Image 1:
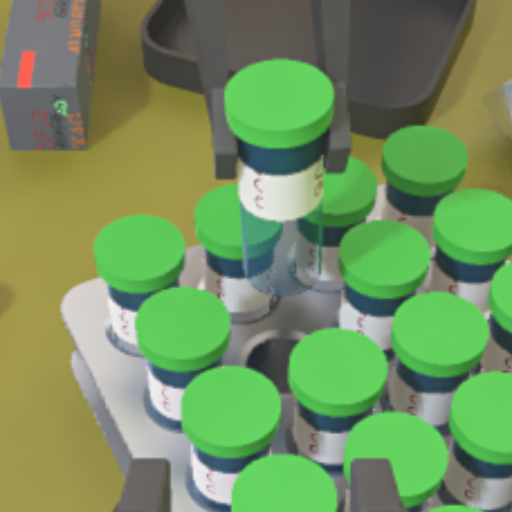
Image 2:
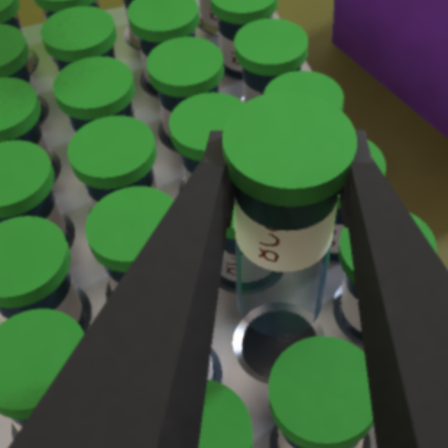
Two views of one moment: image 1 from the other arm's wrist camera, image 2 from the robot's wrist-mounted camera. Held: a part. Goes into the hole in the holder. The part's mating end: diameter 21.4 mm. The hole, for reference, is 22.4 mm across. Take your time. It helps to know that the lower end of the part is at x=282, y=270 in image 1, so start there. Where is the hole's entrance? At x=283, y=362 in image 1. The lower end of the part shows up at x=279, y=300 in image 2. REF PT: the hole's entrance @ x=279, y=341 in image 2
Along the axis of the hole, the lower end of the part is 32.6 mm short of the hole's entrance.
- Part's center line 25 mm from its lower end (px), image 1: x=281, y=202
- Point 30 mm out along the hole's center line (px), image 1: x=285, y=293
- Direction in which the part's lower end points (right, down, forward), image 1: [0.03, 0.55, 0.83]
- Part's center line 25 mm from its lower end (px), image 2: x=283, y=241
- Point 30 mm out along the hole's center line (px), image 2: x=278, y=284
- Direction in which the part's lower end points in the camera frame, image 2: [-0.04, 0.69, 0.73]
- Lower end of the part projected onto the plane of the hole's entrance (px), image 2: x=280, y=361
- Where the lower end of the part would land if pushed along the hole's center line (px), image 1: x=280, y=346
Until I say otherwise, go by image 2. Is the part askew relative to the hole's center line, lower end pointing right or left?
Left
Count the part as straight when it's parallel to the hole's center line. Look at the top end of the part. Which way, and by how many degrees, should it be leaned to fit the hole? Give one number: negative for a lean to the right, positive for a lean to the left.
+2.4°
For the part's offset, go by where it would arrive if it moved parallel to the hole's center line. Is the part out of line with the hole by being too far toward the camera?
Yes
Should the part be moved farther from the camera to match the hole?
Yes
